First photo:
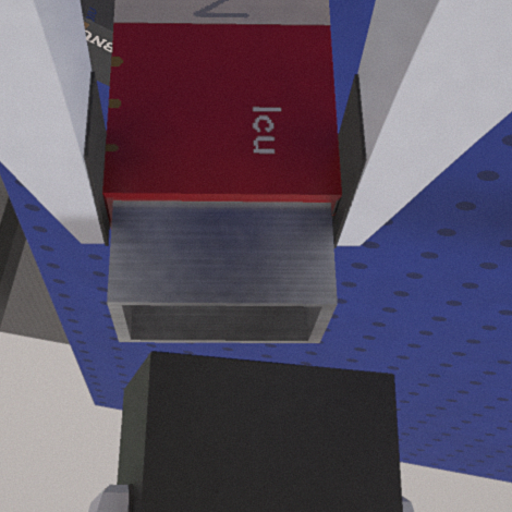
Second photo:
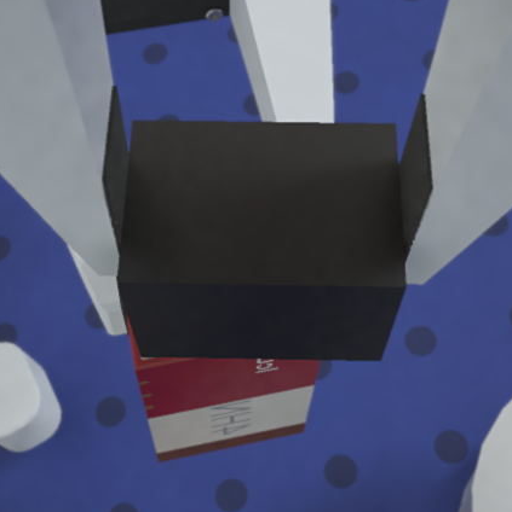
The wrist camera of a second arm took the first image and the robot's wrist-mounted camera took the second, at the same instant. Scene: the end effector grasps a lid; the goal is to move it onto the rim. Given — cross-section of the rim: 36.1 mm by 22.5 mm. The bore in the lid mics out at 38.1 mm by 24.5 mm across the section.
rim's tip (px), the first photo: (220,324)
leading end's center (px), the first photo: (252,380)
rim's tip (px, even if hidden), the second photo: (219,255)
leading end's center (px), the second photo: (261,285)
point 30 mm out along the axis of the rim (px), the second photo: (217,176)
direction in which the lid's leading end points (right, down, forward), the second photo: [0.01, 0.49, 0.87]
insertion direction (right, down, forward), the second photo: [-0.02, 0.50, 0.87]
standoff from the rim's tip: 0.70 cm
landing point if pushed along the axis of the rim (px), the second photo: (260,300)
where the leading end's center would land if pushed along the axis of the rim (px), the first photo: (251,342)
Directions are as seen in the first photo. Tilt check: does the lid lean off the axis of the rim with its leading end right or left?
right
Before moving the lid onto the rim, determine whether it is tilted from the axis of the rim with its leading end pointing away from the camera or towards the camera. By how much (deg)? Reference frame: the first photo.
0 degrees
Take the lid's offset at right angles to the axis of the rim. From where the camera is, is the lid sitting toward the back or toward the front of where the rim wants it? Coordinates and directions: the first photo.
back
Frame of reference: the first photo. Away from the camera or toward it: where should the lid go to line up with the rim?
Toward it
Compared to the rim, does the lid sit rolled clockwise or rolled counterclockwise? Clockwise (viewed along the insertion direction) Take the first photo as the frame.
clockwise
